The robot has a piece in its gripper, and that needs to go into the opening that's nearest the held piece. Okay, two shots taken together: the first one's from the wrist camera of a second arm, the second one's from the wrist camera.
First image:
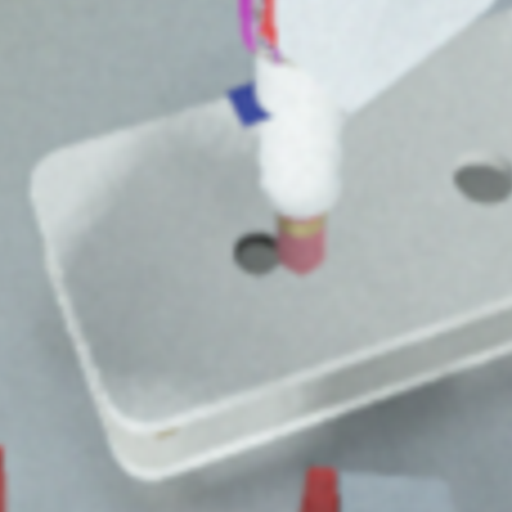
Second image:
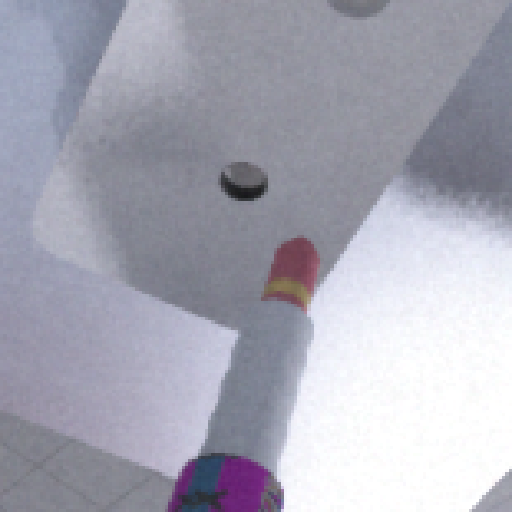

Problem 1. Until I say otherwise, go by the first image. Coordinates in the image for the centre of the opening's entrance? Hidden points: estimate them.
[258, 253]

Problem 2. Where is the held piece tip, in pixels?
[301, 266]

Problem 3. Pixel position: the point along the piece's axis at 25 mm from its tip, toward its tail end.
[299, 89]

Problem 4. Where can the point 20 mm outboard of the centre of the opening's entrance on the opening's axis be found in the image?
[266, 141]

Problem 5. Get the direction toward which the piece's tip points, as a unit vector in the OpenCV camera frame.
[0.06, 0.58, 0.82]

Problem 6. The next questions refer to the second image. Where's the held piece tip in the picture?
[301, 245]

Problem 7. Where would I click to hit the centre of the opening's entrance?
[243, 182]

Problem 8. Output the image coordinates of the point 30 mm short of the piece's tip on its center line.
[236, 470]

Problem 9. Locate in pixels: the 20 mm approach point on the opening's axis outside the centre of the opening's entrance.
[220, 308]

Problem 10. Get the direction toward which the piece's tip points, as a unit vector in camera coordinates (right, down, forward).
[0.20, -0.62, 0.76]

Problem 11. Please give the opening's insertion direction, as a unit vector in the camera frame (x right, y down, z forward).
[0.10, -0.63, 0.77]

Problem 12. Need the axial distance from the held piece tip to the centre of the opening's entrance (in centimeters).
0.79 cm

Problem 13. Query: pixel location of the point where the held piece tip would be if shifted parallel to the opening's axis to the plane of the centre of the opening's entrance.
[306, 198]

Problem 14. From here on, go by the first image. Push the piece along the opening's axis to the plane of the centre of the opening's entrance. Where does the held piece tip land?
[296, 304]

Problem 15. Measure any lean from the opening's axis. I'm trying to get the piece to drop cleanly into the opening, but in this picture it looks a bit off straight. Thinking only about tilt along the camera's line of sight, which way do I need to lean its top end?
Toward the camera

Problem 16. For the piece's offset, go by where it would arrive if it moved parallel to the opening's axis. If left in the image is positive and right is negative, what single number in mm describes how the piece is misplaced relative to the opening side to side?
-4.2 mm

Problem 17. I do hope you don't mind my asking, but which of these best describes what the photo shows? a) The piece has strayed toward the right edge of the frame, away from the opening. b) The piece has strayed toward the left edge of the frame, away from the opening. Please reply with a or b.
a

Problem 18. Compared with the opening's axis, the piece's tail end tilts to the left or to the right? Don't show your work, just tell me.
left

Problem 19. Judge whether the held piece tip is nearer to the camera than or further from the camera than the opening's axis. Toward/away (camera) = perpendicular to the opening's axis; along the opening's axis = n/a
nearer

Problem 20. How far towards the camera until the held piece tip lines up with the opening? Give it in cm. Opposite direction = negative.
-0.51
